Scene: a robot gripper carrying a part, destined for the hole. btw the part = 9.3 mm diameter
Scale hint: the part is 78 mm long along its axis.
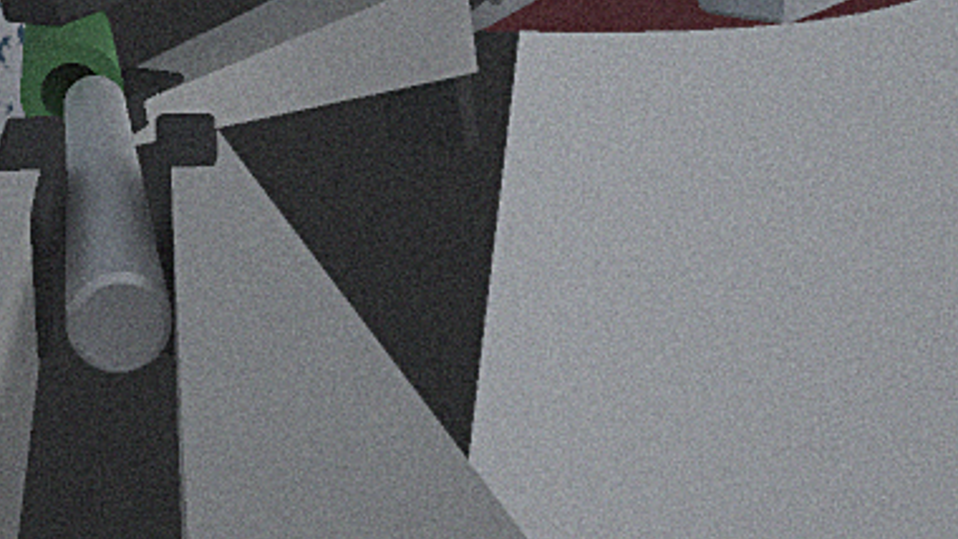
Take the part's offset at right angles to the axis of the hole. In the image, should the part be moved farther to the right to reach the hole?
No
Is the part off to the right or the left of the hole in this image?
The right
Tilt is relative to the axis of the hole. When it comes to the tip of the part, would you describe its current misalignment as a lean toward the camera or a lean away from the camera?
Away
